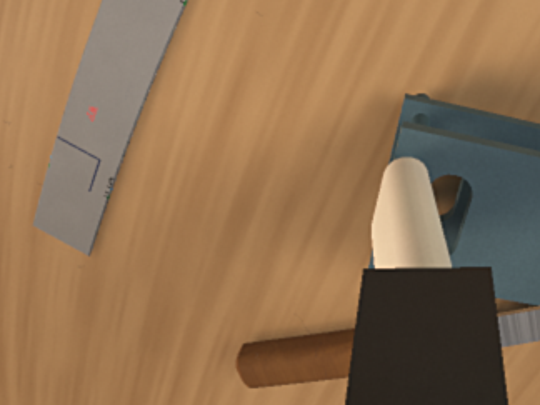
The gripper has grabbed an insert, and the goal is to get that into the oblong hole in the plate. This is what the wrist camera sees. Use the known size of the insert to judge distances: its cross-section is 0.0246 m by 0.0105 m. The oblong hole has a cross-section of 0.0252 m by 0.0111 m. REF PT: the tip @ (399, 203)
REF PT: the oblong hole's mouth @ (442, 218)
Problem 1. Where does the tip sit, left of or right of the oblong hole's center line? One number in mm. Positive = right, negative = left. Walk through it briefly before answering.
Tip at (399, 203), oblong hole at (442, 218)
Gap along the axis ≈ 4.6 mm
Pushed straight in, it lands at (399, 193)
Its miss has a component of 43.6 px left
Scale that way ≈ 4.08 px/mm
Offset = 43.6 / 4.08 = 10.7 mm
Final answer: -10.7
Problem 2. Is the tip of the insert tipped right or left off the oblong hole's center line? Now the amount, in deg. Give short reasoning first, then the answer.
Tip at (399, 203)
20 mm back along its center line: (407, 251)
If it were straight, that would be at (395, 250)
The difference has a component of 11.7 px right
At about 4.72 px/mm, that's 11.7 / 4.72 = 2.5 mm
Its rear end leans asin(2.5 / 20) = 7° that way, so its tip points left
Final answer: left, 7°
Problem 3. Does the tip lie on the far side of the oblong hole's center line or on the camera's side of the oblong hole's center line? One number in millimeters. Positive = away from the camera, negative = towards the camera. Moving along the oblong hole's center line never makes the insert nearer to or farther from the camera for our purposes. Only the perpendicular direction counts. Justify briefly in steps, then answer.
Tip at (399, 203), oblong hole at (442, 218)
Gap along the axis ≈ 4.6 mm
Pushed straight in, it lands at (399, 193)
Its miss has a component of 24.2 px towards the camera
Scale that way ≈ 3.51 px/mm
Offset = 24.2 / 3.51 = 6.9 mm
Final answer: -6.9
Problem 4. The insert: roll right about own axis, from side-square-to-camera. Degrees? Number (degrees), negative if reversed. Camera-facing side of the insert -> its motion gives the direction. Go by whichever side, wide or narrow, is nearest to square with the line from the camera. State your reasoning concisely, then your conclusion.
Across its tip, its midline runs from (377, 199) to (420, 206)
Square to the camera, that would run from (377, 206) to (420, 199)
So it's rolled about 21° right
Final answer: 21
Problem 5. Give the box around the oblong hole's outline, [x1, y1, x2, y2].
[414, 174, 472, 259]
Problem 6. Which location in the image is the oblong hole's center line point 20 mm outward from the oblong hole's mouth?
(444, 265)
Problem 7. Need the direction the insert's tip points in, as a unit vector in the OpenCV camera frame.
[-0.12, -0.50, 0.86]
